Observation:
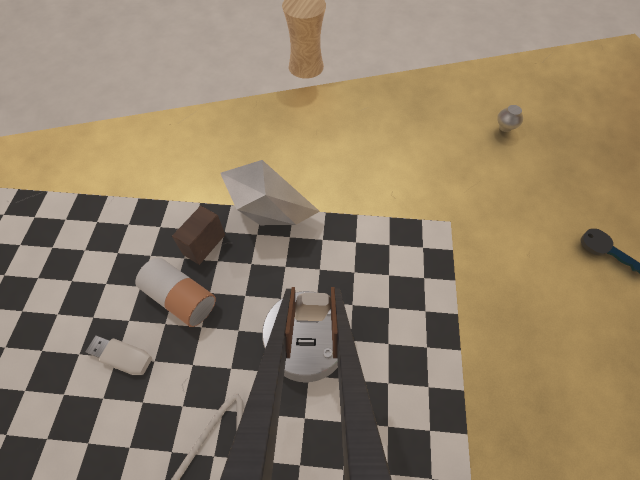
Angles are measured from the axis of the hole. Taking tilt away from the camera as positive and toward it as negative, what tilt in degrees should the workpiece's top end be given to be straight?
+8°
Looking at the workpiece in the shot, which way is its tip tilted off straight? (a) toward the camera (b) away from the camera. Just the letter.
b
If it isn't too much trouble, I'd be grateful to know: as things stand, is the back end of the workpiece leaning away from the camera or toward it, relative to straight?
Toward
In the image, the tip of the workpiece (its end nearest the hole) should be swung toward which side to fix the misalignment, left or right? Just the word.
right
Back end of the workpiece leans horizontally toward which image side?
Right
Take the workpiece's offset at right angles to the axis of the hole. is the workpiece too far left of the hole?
no
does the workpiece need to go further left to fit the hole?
yes
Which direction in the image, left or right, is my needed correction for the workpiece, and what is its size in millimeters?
Left, 1.9 mm
